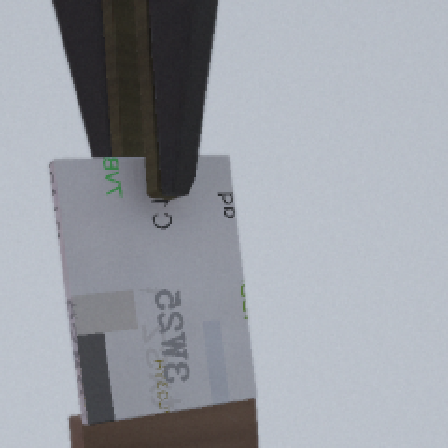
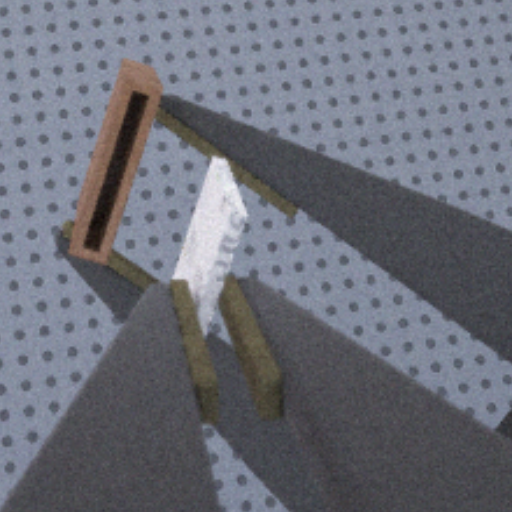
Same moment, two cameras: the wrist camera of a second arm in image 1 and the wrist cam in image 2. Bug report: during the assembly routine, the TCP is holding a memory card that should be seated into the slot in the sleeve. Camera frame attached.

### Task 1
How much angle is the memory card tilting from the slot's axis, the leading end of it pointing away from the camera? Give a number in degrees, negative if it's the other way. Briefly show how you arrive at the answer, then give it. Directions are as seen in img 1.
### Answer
Leading end at [172, 411]
30 mm back along its center line: [143, 174]
If it were straight, that would be at [154, 172]
The difference has a component of 1.0 px away from the camera
At about 1.8 px/mm, that's 1.0 / 1.8 = 0.6 mm
Its tail end leans asin(0.6 / 30) = 1° that way, so its leading end points towards the camera
So: -1

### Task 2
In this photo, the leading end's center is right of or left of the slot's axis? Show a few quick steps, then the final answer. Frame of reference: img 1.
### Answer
Leading end at [172, 411], slot at [163, 406]
Gap along the axis ≈ 0.5 mm
Pushed straight in, it lands at [173, 415]
Its miss has a component of 8.8 px right
Scale that way ≈ 7.27 px/mm
Offset = 8.8 / 7.27 = 1.2 mm
So: Right

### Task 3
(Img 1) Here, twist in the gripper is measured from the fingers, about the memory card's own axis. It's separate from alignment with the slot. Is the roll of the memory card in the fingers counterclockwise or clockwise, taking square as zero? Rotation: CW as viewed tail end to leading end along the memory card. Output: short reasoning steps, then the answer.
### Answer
Across its leading end, its midline runs from [85, 425] to [252, 398]
Square in the fingers, that would run from [103, 425] to [232, 399]
So it's rolled about 20° clockwise
So: Clockwise

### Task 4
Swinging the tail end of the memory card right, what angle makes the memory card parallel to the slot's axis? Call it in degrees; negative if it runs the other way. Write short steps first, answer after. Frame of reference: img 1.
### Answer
Leading end at [172, 411]
30 mm back along its center line: [143, 174]
If it were straight, that would be at [154, 172]
The difference has a component of 10.4 px left
At about 8.03 px/mm, that's 10.4 / 8.03 = 1.3 mm
Its tail end leans asin(1.3 / 30) = 2° that way, so its leading end points right
So: 2

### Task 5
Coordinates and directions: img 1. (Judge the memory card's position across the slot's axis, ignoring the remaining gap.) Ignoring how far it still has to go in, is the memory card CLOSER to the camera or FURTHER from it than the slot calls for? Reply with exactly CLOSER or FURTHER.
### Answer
CLOSER

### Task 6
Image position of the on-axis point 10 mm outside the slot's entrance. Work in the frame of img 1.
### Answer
[158, 338]

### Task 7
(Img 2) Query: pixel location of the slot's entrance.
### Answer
[115, 172]

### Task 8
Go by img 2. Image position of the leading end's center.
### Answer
[194, 233]

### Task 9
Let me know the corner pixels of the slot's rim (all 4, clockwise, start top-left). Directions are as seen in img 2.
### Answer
[132, 90], [149, 95], [99, 252], [82, 247]

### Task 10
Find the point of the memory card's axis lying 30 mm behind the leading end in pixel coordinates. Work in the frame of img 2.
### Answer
[204, 304]

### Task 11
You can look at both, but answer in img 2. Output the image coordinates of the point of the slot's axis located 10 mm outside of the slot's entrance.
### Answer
[115, 186]

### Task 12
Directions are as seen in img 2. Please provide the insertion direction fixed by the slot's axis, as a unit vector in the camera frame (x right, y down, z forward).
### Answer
[-0.04, -0.15, 0.99]

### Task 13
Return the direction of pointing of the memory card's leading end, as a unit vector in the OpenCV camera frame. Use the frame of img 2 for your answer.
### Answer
[0.00, -0.17, 0.99]

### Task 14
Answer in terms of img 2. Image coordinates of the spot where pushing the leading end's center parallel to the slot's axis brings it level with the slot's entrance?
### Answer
[194, 233]
